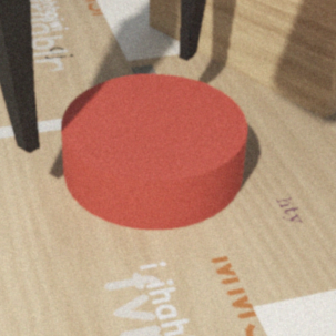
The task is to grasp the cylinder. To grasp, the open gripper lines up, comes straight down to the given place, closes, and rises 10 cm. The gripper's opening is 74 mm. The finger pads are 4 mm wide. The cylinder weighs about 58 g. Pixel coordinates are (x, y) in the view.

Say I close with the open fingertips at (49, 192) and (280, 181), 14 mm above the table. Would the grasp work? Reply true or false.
false
